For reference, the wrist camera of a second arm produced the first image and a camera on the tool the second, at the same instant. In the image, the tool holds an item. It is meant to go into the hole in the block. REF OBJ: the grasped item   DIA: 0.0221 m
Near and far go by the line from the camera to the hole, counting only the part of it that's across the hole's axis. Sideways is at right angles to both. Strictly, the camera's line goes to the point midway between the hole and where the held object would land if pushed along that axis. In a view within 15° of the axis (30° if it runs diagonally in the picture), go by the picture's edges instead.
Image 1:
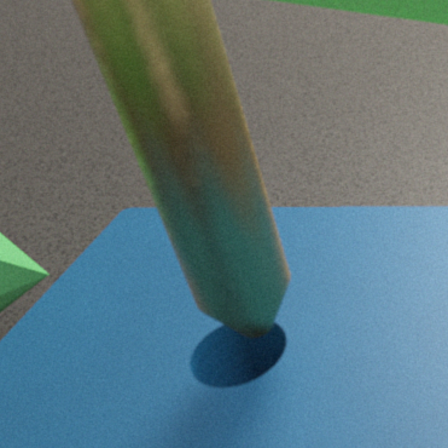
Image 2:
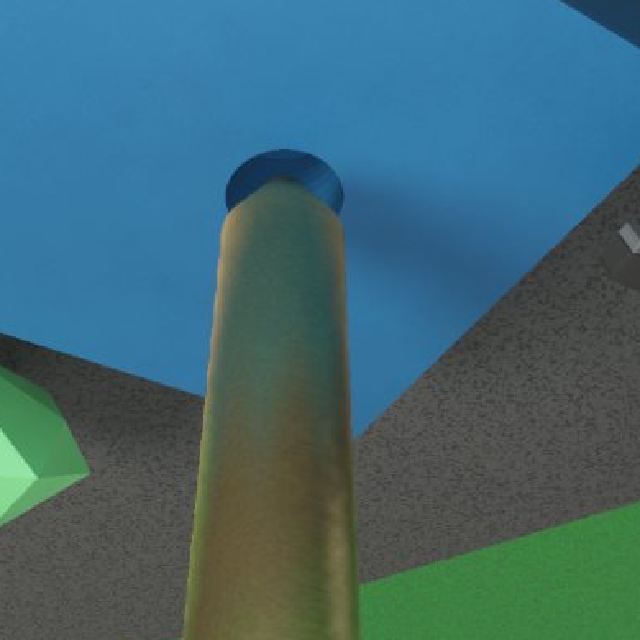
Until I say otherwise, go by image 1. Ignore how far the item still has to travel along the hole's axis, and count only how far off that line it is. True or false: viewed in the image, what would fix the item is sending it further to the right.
False
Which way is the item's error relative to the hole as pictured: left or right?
Right
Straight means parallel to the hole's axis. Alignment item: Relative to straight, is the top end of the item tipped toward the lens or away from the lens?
The top end is tipped 1.5° away from the lens.
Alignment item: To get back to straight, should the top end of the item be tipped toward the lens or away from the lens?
The top end should be tipped 1.5° toward the lens.
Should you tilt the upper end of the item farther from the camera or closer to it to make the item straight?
closer
